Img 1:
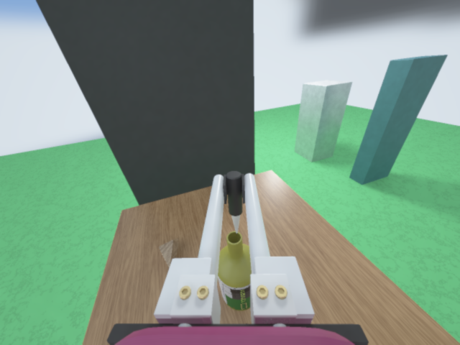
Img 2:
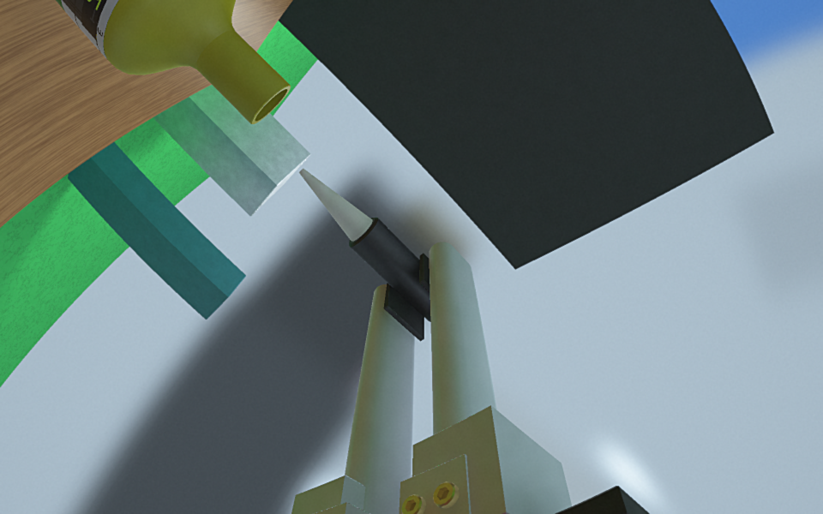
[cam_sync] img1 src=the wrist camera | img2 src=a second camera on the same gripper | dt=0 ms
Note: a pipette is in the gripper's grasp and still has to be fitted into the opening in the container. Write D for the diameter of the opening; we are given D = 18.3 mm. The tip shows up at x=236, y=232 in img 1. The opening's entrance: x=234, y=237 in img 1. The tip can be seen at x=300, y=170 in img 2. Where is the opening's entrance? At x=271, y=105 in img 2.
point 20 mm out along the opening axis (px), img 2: x=304, y=138
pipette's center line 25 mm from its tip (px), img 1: x=236, y=217
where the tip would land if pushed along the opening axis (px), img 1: x=238, y=246
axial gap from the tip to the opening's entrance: 28.4 mm
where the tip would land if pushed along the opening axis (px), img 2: x=249, y=119
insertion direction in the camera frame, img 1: [0.09, 0.84, 0.54]
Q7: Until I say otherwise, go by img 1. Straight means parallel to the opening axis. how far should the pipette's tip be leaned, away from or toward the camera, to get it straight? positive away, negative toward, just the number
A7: +3.3°
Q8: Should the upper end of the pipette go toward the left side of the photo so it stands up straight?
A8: Yes
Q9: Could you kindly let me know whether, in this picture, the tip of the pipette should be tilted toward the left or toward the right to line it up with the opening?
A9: The tip should be tilted toward the right.
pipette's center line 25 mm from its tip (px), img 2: x=346, y=214
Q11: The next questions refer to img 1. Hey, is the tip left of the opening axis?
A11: no
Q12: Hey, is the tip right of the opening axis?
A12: yes
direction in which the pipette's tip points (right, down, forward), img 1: [0.06, 0.87, 0.49]
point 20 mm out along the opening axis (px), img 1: x=233, y=228
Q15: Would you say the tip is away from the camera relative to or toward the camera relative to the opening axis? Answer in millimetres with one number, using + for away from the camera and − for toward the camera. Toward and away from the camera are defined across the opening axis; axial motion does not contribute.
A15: -14.0
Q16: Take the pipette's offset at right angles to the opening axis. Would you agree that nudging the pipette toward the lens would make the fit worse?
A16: Yes
